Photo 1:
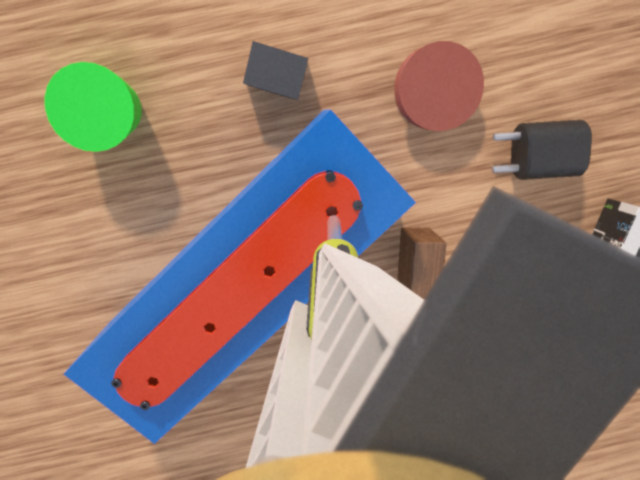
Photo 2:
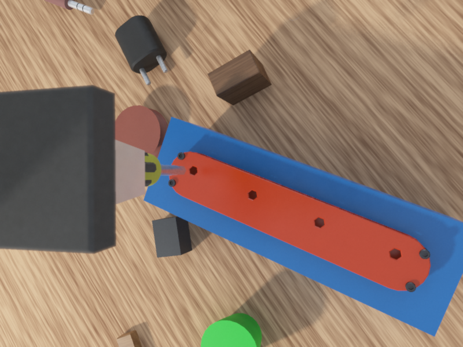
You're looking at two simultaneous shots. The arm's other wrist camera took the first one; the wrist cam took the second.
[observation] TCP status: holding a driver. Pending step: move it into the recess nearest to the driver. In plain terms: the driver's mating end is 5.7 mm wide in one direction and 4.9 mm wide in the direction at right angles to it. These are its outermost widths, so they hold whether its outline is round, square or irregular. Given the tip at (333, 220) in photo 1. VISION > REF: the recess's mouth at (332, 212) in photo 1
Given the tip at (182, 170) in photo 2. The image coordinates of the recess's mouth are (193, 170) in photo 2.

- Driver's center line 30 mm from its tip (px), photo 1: (335, 244)
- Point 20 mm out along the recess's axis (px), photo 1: (335, 221)
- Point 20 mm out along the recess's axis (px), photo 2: (178, 169)
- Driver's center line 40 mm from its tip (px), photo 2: (151, 169)
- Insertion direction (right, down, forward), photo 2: [0.34, 0.01, 0.94]
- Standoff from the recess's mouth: 16.2 mm
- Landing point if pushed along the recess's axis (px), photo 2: (193, 170)
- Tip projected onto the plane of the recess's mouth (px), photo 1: (331, 213)
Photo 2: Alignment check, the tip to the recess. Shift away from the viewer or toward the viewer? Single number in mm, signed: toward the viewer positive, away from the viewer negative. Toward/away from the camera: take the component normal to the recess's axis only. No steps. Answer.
-0.6
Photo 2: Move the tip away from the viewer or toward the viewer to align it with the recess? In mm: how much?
Away, 0.6 mm
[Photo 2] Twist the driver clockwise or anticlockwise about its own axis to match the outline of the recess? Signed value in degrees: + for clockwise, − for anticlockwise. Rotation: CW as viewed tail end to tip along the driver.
21.1
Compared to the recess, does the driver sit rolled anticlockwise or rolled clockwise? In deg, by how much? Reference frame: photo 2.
Anticlockwise, 21.1 degrees
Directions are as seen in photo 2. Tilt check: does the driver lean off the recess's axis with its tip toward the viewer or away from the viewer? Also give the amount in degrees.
Away, 5.7 degrees
